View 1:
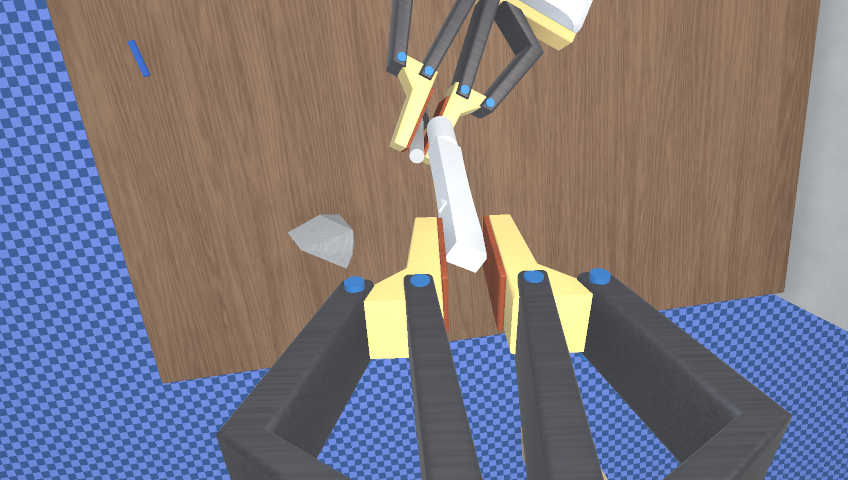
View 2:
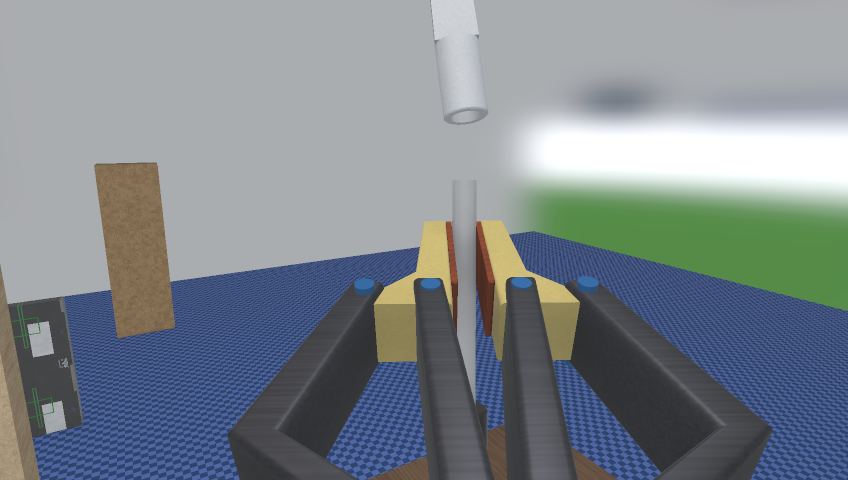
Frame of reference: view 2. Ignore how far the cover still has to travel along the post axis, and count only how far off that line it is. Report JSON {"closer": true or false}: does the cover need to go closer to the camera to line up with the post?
{"closer": false}

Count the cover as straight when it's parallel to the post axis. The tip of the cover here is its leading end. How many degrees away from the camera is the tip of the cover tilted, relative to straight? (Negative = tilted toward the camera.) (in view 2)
-7°

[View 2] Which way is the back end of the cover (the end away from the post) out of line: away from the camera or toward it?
Away from the camera

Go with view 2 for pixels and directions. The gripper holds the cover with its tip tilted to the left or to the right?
The tip is tilted to the right.

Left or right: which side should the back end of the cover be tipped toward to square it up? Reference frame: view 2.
Right

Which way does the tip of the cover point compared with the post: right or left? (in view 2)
Right
